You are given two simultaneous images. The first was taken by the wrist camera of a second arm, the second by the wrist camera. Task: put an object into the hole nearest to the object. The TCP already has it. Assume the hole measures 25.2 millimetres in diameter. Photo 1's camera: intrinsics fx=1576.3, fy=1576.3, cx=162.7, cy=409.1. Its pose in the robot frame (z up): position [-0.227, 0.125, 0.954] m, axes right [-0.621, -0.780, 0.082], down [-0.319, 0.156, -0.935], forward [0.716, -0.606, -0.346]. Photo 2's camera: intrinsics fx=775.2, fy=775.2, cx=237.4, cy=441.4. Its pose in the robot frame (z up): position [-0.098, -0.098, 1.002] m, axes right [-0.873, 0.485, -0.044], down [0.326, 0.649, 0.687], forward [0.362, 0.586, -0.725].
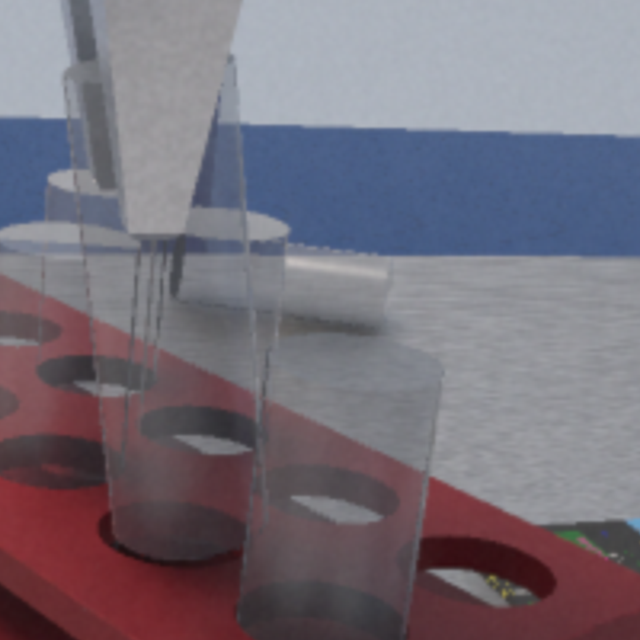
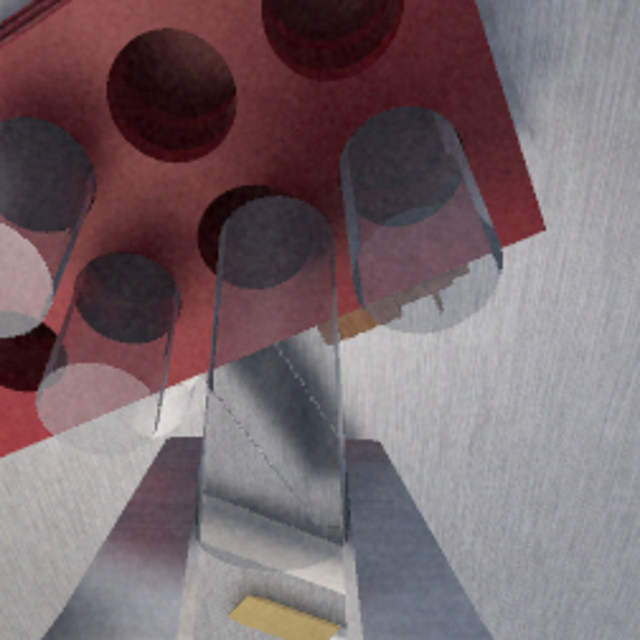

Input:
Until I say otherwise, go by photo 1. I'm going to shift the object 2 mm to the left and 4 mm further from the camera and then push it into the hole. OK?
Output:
No. Tilt the object's back end 10° to the right and 2° further from the camera, pivoting on its tip. Then make that move, and guide it straight in.
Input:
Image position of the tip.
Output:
(191, 527)
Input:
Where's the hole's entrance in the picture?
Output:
(175, 532)
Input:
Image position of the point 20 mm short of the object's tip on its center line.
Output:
(180, 409)
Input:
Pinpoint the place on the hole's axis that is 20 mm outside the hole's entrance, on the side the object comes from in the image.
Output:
(186, 415)
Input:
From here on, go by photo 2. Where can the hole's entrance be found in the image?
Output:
(254, 239)
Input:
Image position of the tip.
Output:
(276, 241)
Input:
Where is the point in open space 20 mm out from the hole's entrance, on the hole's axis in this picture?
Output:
(251, 289)
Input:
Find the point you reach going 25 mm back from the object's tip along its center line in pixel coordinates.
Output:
(274, 324)
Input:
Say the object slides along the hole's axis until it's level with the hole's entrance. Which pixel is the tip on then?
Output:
(276, 234)
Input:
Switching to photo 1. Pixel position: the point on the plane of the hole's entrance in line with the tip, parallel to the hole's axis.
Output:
(189, 545)
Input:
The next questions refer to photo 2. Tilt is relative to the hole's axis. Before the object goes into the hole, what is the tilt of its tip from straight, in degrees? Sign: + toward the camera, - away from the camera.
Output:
+10°
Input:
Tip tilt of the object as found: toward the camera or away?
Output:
As found, the tip is tilted 10° toward the camera.
